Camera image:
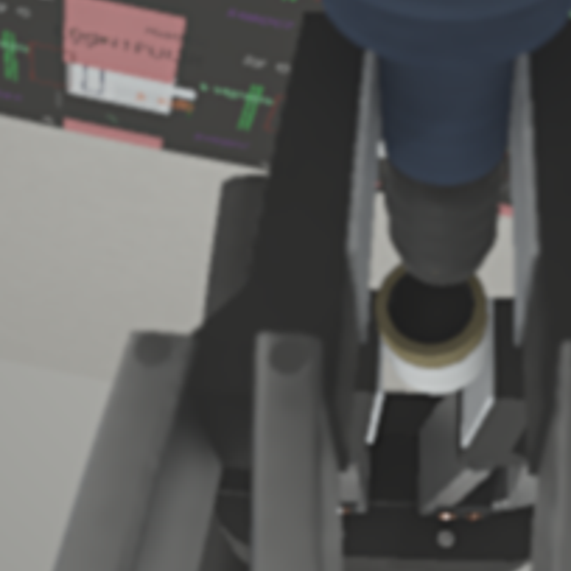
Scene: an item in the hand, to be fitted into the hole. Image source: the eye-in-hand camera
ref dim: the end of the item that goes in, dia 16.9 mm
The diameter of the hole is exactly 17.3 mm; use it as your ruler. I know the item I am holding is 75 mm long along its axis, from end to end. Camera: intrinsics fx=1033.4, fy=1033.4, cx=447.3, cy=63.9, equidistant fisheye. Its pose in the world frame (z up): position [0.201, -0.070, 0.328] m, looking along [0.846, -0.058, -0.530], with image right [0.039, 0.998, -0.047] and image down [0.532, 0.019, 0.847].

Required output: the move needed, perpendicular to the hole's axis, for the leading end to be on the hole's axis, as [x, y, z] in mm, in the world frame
[-0.3, -2.8, 5.3]
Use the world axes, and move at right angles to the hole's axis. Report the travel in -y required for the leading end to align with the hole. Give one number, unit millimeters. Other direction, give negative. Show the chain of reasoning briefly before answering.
Move right ≈ -3.8 mm, along [0.00, 0.98, -0.19]
Move away from the camera ≈ -4.7 mm, along [0.06, -0.19, -0.98]
y: -3.8 × 0.98 + -4.7 × -0.19 = -2.8 mm
Answer: +2.8
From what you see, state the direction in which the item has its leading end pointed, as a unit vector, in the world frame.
[0.98, -0.04, 0.20]
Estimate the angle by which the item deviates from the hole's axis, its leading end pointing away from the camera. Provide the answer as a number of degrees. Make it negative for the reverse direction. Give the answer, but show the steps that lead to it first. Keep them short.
Leading end at (442, 247)
50 mm back along its center line: (446, 57)
If it were straight, that would be at (423, 96)
The difference has a component of 38.0 px away from the camera
At about 5.69 px/mm, that's 38.0 / 5.69 = 6.7 mm
Its back end leans asin(6.7 / 50) = 8° that way, so its leading end points towards the camera
Answer: -8
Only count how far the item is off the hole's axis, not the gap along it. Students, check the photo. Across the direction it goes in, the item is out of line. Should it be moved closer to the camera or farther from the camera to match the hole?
Closer
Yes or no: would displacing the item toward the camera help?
Yes
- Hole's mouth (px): (430, 303)
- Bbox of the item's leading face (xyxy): [399, 212, 486, 284]
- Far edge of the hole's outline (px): (425, 264)
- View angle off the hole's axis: 23 degrees
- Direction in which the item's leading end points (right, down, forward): [-0.02, 0.69, 0.72]
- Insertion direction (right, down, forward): [0.05, 0.58, 0.81]
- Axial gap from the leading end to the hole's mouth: 14.5 mm
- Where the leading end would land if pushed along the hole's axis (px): (446, 279)
